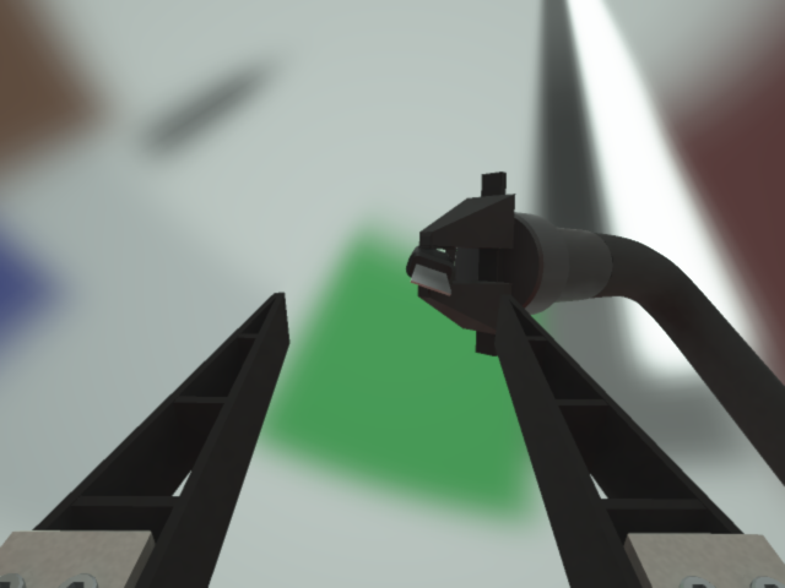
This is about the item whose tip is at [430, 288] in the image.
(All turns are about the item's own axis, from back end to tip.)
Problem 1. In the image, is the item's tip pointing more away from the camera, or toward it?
toward

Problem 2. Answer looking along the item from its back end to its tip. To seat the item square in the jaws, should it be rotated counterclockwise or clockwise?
clockwise

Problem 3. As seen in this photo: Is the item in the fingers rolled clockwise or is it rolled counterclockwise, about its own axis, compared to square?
clockwise
